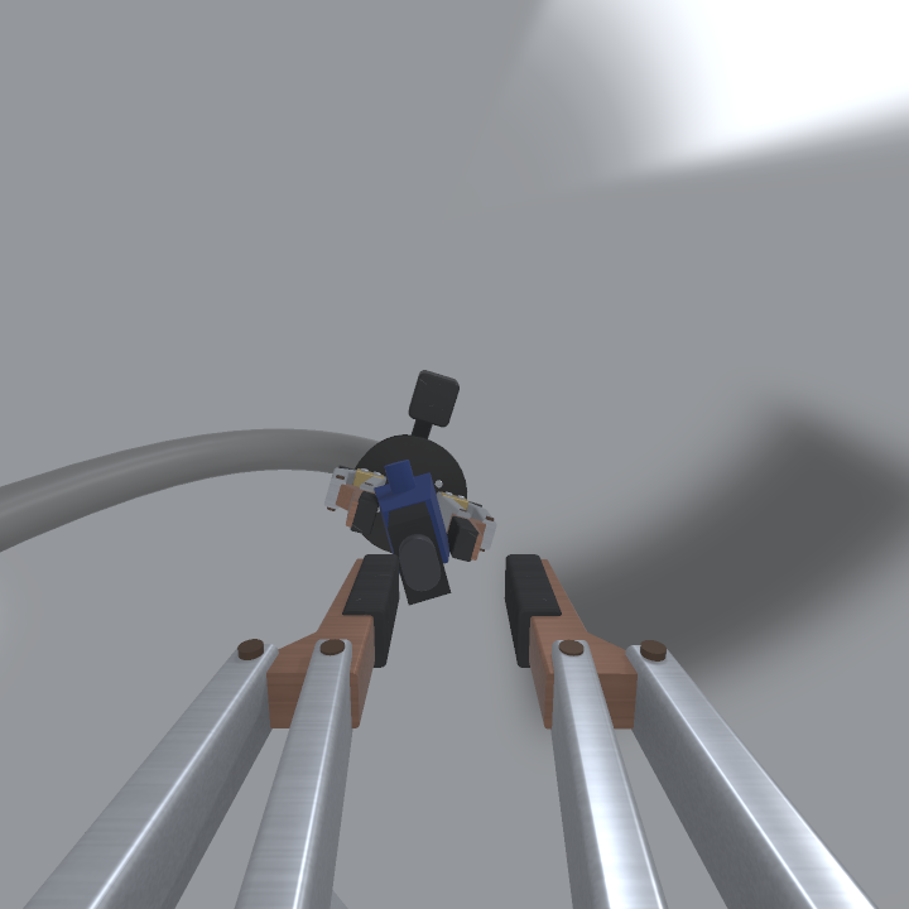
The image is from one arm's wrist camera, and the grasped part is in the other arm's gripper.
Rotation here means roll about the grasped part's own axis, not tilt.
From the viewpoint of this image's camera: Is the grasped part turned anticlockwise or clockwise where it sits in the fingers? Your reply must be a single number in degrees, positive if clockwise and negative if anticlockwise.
-31.4
